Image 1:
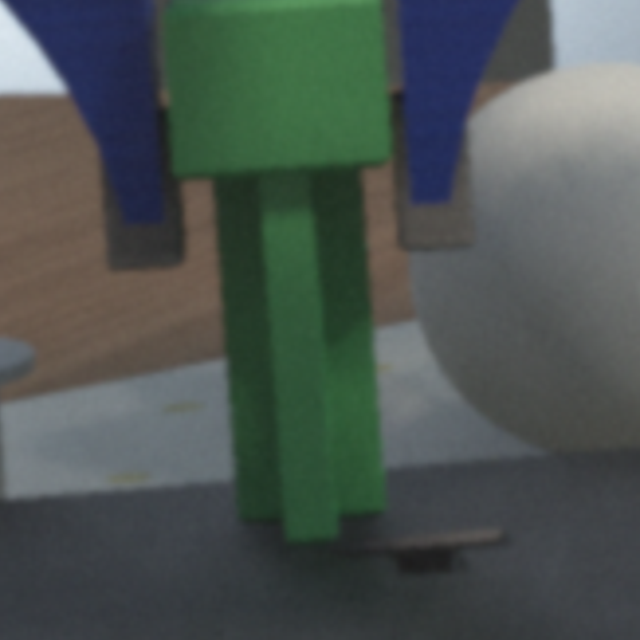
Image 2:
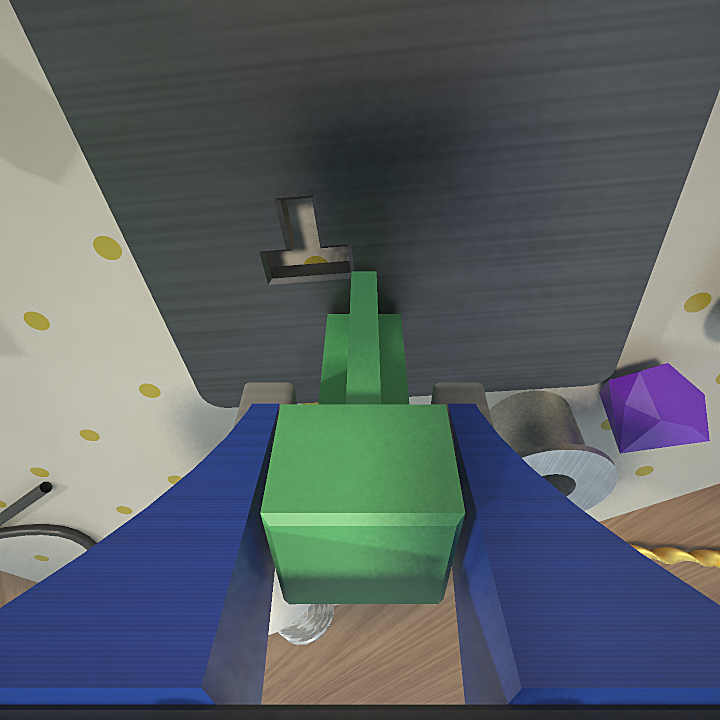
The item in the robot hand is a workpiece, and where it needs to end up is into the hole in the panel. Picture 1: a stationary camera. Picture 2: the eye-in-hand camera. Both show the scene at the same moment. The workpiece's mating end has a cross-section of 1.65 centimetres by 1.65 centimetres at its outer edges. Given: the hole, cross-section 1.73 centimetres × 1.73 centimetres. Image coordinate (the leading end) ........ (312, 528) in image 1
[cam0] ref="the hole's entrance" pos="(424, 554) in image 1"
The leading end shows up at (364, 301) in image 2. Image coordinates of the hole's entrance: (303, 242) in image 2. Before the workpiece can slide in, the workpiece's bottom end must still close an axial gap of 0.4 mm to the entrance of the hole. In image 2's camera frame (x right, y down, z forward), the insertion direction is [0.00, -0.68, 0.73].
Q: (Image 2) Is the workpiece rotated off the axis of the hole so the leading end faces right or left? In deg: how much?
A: 0 degrees
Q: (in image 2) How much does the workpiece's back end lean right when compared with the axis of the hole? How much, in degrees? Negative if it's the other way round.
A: 0
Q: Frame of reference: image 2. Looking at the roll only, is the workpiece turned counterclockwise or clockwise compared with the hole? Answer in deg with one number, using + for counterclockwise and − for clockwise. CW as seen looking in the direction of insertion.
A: -5
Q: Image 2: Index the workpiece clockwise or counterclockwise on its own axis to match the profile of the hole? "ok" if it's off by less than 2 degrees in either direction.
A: Counterclockwise
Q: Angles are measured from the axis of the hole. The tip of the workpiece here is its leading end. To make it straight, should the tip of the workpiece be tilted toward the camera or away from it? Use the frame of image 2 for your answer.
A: The tip should be tilted 2° toward the camera.
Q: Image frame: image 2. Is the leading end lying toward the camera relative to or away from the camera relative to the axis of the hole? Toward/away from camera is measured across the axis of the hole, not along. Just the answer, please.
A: Away
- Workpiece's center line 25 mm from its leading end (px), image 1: (295, 308)
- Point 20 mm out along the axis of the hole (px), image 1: (412, 371)
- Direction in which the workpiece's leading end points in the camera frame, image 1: [0.09, 0.97, 0.21]
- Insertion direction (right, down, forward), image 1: [0.08, 0.98, 0.17]
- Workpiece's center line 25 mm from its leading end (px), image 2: (363, 378)
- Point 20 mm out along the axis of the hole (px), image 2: (292, 299)
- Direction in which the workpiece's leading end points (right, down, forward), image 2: [0.00, -0.66, 0.75]
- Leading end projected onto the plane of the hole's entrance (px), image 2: (364, 300)
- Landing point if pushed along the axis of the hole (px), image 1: (312, 532)
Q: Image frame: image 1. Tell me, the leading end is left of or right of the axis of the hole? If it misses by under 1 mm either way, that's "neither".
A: Left
